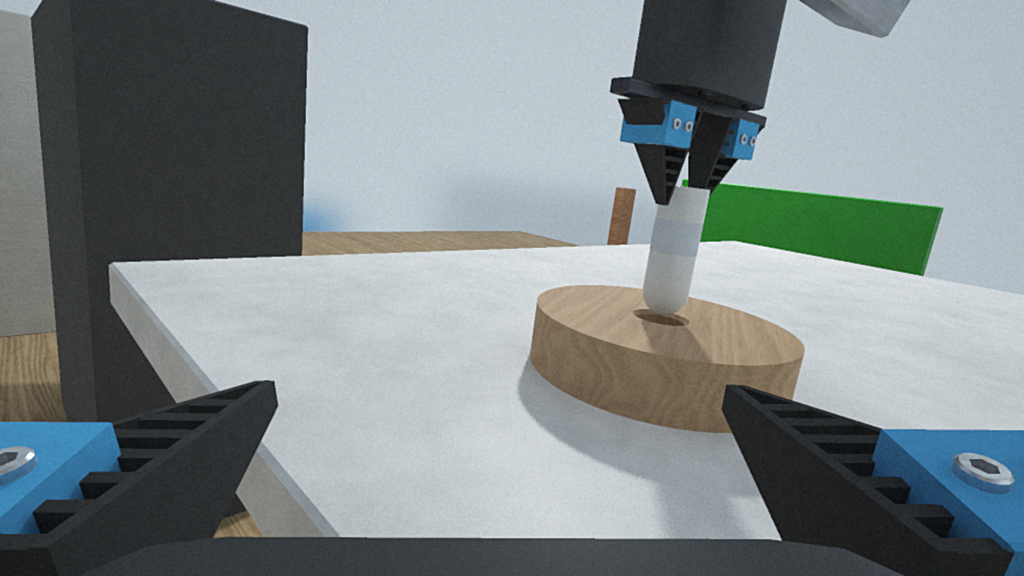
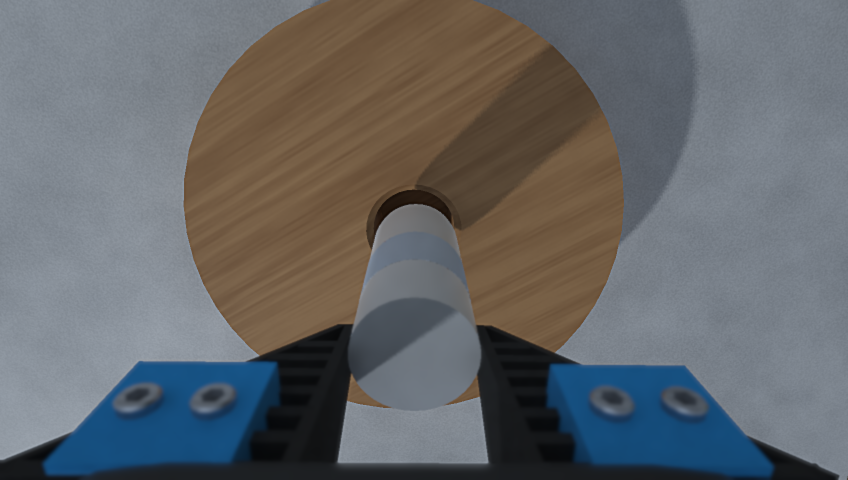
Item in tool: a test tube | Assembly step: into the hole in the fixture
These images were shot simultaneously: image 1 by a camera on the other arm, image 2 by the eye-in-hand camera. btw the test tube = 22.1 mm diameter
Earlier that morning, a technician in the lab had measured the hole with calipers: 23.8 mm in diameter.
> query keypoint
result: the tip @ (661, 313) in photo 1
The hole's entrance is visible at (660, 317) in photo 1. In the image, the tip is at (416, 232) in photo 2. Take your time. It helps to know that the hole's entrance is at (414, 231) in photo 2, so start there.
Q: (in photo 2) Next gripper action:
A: It's lined up and straight, so push it straight in.
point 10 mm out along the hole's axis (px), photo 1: (664, 297)
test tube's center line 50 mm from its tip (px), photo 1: (680, 212)
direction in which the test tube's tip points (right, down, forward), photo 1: [-0.12, 0.97, 0.23]
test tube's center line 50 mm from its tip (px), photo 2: (414, 320)
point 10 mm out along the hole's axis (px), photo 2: (413, 243)
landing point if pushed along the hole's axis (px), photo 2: (416, 229)
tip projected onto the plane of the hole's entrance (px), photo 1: (660, 317)
